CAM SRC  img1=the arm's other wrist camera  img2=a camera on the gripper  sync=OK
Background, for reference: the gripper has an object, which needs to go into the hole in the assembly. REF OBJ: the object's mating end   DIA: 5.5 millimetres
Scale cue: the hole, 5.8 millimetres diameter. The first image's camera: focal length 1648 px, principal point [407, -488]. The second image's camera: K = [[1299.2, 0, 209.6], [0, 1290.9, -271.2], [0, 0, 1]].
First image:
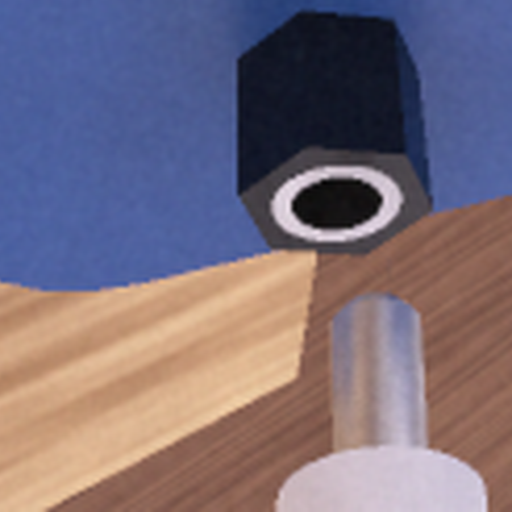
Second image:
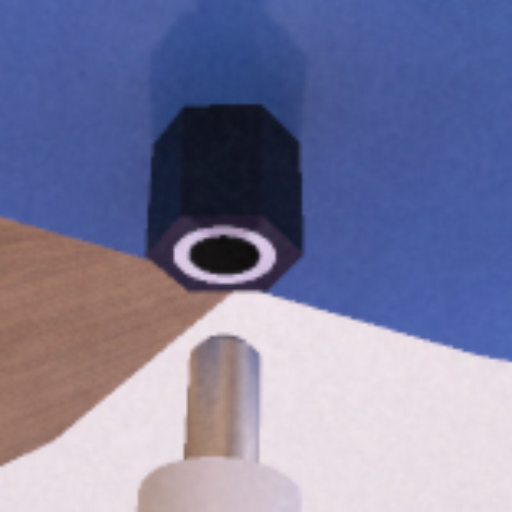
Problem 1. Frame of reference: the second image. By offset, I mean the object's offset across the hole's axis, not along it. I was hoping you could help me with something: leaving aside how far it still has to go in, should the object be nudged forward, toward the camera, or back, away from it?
forward
